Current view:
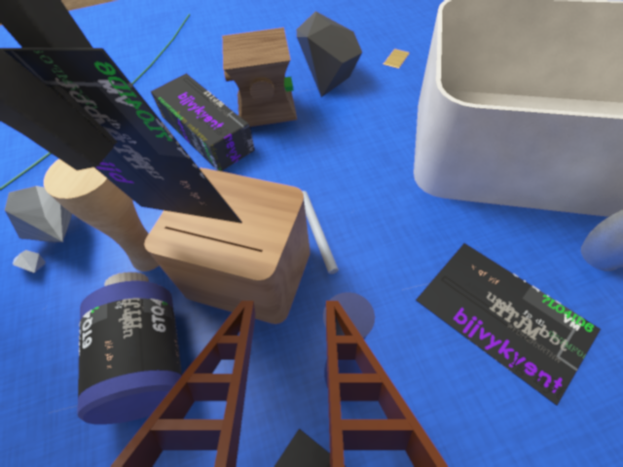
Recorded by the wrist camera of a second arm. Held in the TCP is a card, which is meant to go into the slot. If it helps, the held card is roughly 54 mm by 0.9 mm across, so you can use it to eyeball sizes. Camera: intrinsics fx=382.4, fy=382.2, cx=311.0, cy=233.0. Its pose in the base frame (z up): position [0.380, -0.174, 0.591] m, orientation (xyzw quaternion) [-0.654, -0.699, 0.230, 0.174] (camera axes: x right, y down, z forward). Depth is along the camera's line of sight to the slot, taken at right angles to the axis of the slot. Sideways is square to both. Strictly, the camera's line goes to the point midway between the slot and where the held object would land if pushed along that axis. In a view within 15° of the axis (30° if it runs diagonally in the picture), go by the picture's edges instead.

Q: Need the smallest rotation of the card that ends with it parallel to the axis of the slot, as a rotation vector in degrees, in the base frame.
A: [-9, -7, 0]
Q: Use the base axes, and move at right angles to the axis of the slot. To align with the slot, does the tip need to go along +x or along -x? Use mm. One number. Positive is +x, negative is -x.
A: -2.4
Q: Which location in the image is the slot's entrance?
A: (212, 238)
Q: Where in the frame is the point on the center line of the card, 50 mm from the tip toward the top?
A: (115, 141)
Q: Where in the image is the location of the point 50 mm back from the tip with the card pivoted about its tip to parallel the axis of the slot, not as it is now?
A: (142, 127)
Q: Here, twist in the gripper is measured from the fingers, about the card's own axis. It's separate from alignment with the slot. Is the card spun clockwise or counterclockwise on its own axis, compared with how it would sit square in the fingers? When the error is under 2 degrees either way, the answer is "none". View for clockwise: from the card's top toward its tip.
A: none
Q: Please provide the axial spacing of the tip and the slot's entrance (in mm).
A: 24.1 mm
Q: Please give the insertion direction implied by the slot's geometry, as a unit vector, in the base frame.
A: [0.00, 0.00, -1.00]
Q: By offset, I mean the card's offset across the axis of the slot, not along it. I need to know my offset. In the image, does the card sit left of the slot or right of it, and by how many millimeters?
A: Left of it, 4.0 mm
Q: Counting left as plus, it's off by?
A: 4.0 mm
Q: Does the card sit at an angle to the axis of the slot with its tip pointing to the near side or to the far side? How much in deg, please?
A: 0 degrees
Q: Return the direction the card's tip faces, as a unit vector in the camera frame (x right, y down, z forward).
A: [0.22, 0.45, 0.87]
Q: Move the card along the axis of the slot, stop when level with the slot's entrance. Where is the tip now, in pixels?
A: (204, 242)
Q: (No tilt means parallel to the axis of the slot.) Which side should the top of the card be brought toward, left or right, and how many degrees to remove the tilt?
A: Right, 11°
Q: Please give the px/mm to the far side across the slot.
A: 1.6
